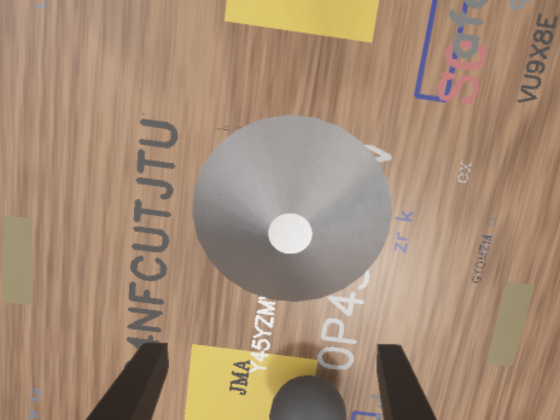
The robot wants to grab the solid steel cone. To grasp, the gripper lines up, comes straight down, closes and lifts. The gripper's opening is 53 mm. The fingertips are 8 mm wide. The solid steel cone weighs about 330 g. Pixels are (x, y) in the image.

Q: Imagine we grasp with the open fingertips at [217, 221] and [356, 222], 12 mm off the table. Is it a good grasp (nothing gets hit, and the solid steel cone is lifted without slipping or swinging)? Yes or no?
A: No
